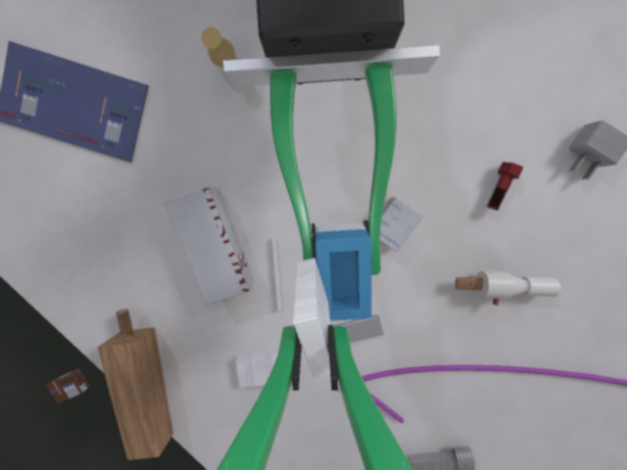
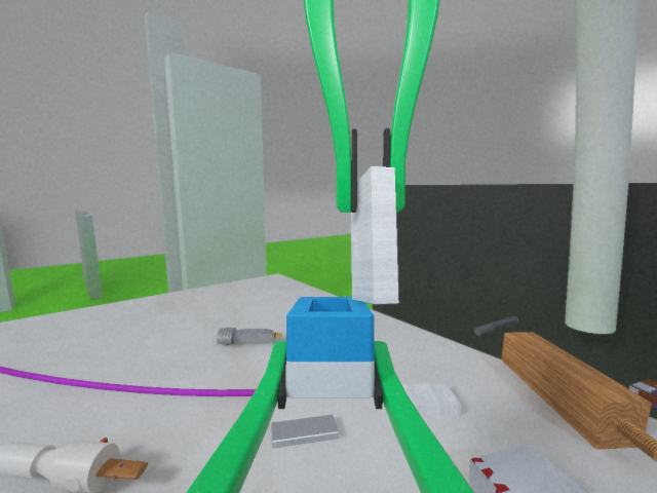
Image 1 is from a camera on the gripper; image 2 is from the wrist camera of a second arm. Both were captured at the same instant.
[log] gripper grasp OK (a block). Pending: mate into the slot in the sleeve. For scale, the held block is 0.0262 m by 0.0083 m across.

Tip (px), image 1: x=313, y=283
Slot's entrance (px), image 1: x=344, y=281
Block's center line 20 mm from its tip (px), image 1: x=314, y=307
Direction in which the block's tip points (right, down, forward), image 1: [-0.02, -0.40, 0.92]
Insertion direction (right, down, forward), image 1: [0.00, -0.33, 0.94]
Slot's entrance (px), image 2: x=330, y=304
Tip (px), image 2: x=373, y=301
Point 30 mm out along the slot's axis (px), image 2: x=330, y=220
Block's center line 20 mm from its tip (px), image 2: x=371, y=245
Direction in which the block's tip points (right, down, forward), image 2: [0.01, 1.00, -0.09]
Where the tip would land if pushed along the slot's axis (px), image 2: x=373, y=304
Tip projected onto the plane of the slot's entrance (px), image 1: x=313, y=282

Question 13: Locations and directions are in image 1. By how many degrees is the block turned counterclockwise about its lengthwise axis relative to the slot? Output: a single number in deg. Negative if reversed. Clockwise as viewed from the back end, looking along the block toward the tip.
11

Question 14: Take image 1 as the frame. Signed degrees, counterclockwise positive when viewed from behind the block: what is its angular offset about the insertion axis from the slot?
+11

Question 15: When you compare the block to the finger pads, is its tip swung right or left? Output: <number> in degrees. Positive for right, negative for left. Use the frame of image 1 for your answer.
-1

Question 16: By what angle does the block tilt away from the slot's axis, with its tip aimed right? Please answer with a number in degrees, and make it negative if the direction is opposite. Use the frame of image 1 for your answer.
0

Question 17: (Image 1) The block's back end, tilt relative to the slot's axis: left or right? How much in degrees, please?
0°

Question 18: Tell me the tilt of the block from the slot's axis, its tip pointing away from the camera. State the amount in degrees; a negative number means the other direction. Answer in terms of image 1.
-4

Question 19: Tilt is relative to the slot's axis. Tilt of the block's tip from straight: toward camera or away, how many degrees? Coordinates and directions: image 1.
Toward, 4°

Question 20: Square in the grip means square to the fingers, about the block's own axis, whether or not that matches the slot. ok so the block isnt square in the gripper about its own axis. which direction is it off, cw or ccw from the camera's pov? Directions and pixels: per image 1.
ccw
